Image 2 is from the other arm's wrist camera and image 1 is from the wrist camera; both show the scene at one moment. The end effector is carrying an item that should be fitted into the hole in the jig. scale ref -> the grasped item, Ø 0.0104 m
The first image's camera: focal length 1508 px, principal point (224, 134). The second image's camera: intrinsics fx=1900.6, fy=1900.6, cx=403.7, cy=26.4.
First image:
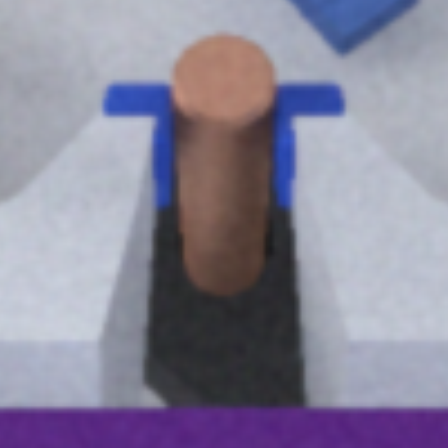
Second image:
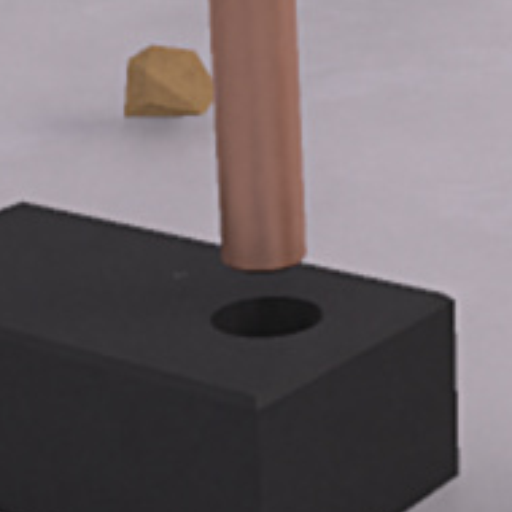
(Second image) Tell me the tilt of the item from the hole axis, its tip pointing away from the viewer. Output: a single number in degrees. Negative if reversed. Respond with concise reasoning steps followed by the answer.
Tip at (264, 261)
30 mm back along its center line: (253, 20)
If it were straight, that would be at (253, 20)
The difference has a component of 0.0 px toward the viewer
At about 1.79 px/mm, that's 0.0 / 1.79 = 0.0 mm
Its top leans asin(0.0 / 30) = 0° that way
Final answer: 0
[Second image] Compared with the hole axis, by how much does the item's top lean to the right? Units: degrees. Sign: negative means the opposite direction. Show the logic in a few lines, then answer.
Tip at (264, 261)
30 mm back along its center line: (253, 20)
If it were straight, that would be at (253, 20)
The difference has a component of 0.0 px to the right
At about 8.47 px/mm, that's 0.0 / 8.47 = 0.0 mm
Its top leans asin(0.0 / 30) = 0° that way
Final answer: 0
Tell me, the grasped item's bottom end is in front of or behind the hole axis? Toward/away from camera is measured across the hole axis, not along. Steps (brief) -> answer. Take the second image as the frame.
The second image: tip at (264, 261), hole at (267, 316)
The first image: tip at (223, 259), hole at (224, 237)
Let g be the gap along the axis, d the offset away from the second image's camera, and s the offset to the right in the second image
s ≈ 0.0 mm
In the second image it looks 6.7 mm out along the axis: 0.93 g + 0.36 d = 6.7
In the first image it looks -2.9 mm out along the axis: 0.34 g - 0.94 d + 0.02 s = -2.9
Solving: g = 5.3 mm, d = 5.0 mm
Final answer: behind
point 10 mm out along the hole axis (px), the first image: (224, 211)
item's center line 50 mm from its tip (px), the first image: (223, 99)
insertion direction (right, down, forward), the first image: [0.00, 0.40, 0.92]
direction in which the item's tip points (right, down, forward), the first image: [0.00, 0.40, 0.92]
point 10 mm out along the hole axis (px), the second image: (263, 237)
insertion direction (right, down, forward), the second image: [0.03, 0.98, 0.22]
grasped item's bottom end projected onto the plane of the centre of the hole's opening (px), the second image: (266, 301)
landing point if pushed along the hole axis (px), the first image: (223, 271)
